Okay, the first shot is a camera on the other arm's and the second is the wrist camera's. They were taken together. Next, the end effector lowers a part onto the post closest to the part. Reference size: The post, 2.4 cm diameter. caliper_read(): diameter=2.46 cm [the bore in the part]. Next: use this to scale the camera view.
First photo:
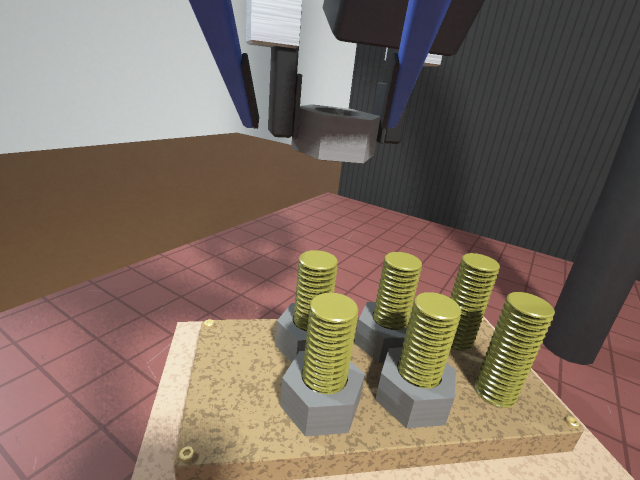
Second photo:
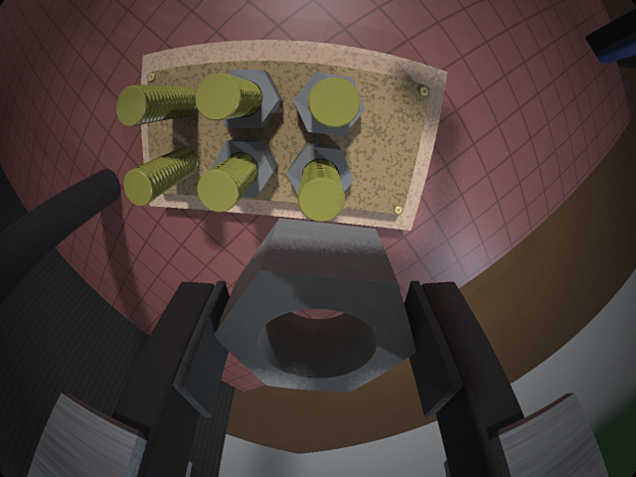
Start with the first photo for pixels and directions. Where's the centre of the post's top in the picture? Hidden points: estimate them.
[318, 258]

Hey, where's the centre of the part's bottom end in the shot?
[333, 152]

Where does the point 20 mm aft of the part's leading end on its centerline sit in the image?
[338, 112]

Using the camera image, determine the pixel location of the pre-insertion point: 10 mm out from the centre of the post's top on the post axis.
[320, 243]

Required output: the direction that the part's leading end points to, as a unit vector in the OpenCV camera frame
[-0.12, 0.89, 0.43]

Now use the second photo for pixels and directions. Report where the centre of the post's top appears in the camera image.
[321, 201]

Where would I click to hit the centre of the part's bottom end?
[318, 287]

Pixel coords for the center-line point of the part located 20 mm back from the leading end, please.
[317, 348]

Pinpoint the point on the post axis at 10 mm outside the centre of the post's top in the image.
[321, 209]

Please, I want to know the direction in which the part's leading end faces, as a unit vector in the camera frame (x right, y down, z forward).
[0.01, -0.47, 0.88]

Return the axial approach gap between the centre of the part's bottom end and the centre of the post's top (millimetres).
62.6 mm

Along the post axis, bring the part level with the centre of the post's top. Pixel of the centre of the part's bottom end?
[318, 201]

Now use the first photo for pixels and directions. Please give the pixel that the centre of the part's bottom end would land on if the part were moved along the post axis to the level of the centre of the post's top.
[321, 258]

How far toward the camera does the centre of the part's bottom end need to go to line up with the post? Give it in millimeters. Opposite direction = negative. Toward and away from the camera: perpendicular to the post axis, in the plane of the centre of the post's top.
0.5

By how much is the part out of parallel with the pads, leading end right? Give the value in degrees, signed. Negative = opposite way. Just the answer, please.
-1

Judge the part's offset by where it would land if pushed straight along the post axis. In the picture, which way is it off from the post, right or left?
right

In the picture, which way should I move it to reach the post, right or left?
left

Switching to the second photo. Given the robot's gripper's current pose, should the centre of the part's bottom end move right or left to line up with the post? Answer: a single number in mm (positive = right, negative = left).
1.5

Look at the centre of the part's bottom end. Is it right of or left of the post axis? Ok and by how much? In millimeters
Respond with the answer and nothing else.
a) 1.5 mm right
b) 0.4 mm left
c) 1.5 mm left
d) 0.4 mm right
c
